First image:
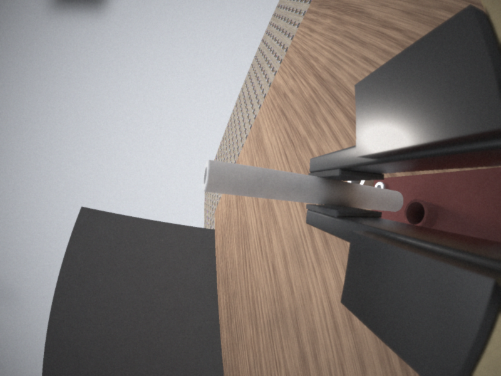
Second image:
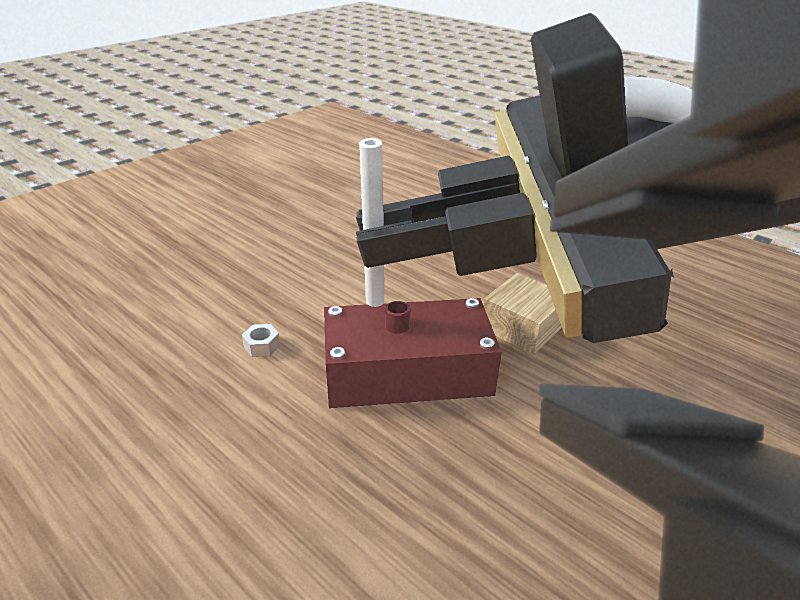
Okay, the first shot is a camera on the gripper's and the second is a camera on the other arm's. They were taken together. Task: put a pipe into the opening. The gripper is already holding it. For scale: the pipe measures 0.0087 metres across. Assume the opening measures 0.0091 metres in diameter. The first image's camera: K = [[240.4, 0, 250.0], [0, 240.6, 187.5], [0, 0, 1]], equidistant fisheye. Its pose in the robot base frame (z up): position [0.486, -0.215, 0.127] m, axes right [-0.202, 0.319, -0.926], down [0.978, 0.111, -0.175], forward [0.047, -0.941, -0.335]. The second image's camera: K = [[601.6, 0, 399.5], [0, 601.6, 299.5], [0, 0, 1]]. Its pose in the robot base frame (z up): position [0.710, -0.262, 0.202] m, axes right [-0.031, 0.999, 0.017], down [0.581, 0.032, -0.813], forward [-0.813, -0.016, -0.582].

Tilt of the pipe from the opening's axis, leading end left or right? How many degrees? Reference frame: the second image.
right, 1 degree
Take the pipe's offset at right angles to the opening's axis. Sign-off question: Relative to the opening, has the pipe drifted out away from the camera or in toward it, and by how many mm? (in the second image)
Out away from the camera, 3 mm
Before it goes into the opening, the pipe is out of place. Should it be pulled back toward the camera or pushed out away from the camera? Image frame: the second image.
Pulled back
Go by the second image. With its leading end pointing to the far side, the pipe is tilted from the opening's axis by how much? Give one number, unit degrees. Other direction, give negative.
4
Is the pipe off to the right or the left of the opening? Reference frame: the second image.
It's off to the left.
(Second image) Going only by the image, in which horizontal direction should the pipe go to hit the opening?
Rightward
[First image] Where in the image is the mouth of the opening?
(415,213)
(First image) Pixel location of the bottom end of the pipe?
(395,201)
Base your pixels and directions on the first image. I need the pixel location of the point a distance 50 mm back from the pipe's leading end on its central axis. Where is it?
(296,187)
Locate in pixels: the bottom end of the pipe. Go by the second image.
(375,300)
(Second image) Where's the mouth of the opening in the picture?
(397,307)
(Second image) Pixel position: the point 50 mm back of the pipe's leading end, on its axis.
(372,206)
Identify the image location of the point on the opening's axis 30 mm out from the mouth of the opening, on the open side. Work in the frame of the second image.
(398,251)
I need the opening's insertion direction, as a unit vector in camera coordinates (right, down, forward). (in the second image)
[-0.02, 0.81, 0.58]
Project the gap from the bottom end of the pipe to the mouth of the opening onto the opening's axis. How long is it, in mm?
1 mm
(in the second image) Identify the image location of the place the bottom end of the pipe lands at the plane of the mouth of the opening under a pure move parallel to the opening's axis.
(375,303)
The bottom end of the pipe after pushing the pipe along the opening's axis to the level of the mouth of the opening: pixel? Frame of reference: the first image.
(397,201)
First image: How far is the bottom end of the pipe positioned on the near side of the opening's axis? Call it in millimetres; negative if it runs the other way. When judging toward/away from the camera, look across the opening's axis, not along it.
-11
